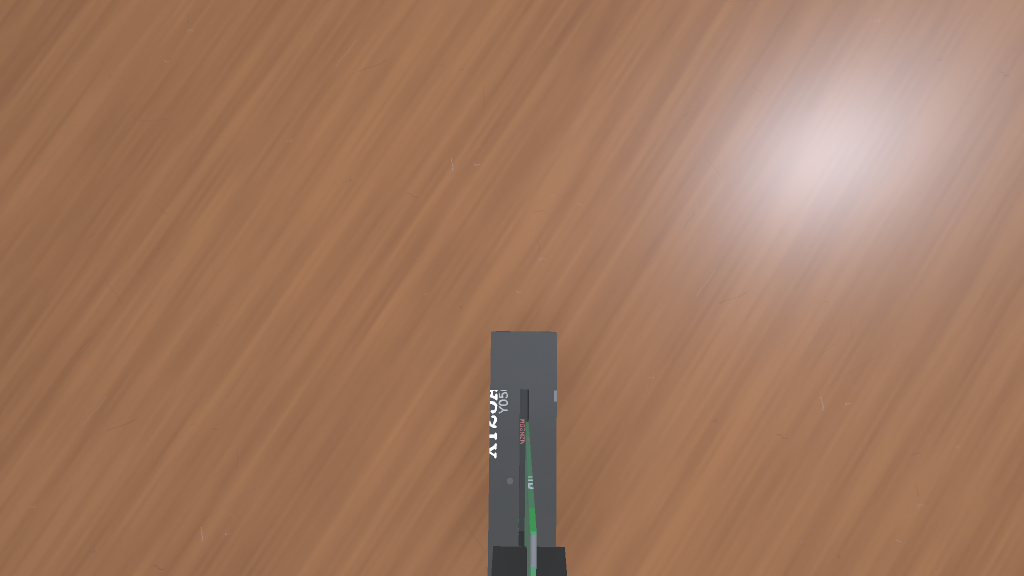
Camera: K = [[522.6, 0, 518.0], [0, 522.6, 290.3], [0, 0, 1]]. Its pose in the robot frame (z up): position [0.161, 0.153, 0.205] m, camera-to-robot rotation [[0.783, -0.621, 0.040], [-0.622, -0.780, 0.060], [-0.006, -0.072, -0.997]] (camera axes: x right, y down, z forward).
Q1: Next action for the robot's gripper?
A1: Shift the held plastic card 8.3 mm toward the viewer. Then slide it straight in.
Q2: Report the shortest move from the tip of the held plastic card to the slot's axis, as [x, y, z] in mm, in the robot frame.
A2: [4.5, 6.9, 0.0]
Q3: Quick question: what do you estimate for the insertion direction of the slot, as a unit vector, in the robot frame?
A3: [0.00, 0.00, -1.00]
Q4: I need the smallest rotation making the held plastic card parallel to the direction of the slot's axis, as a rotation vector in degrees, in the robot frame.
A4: [0, 0, 0]
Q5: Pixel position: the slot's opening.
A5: [523, 480]
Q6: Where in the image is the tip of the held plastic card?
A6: [526, 513]
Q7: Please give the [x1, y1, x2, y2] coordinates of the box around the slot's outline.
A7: [518, 389, 529, 574]
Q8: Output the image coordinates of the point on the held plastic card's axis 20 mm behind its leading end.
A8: [526, 540]
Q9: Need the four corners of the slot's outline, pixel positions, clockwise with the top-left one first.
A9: [519, 389], [529, 389], [527, 574], [518, 574]
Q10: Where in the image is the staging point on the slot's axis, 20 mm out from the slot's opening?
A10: [523, 502]
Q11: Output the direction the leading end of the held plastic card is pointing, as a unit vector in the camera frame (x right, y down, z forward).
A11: [0.01, 0.07, 1.00]
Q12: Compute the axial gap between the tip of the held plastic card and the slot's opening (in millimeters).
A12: 4.4
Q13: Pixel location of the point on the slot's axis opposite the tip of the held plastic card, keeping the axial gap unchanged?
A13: [523, 485]
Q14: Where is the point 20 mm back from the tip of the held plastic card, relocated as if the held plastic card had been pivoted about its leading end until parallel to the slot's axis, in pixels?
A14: [526, 540]
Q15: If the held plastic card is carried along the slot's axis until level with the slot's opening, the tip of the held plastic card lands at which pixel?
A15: [526, 508]
